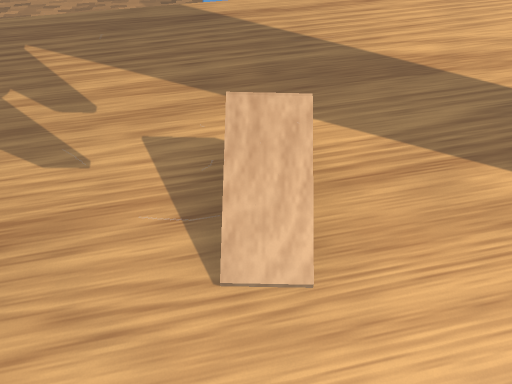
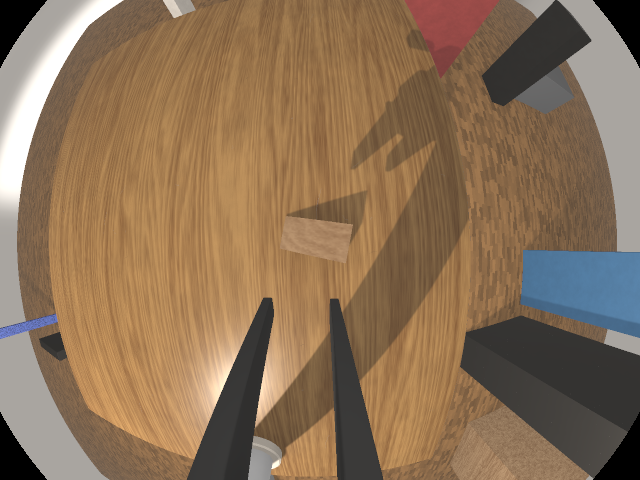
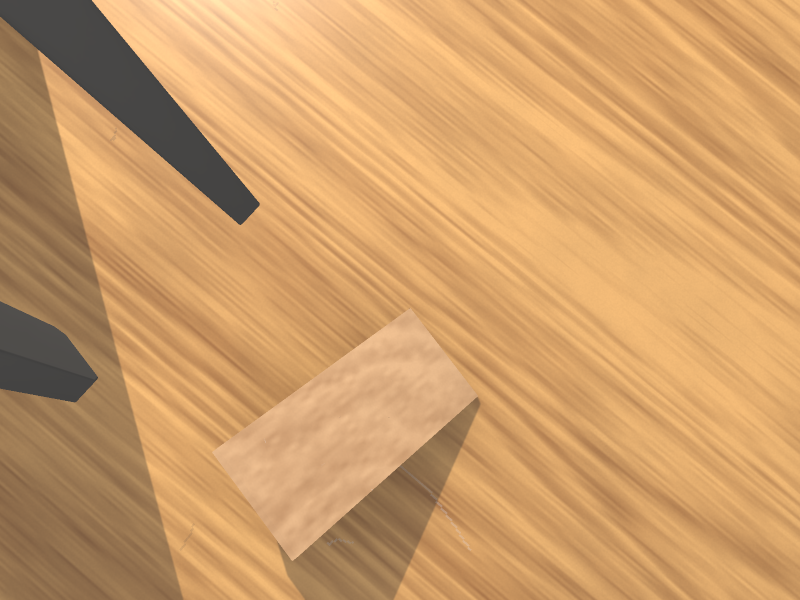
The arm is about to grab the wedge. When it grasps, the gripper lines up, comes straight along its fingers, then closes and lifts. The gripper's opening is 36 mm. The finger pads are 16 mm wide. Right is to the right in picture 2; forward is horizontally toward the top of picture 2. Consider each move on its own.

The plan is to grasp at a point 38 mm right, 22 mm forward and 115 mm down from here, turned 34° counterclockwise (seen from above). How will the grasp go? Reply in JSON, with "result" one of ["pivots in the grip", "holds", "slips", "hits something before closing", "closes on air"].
{"result": "slips"}

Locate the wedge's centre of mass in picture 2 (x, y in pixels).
(322, 239)

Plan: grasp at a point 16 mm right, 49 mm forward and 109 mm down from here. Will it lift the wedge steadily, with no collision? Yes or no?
No

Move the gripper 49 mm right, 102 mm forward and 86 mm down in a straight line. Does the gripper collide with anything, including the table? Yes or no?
No
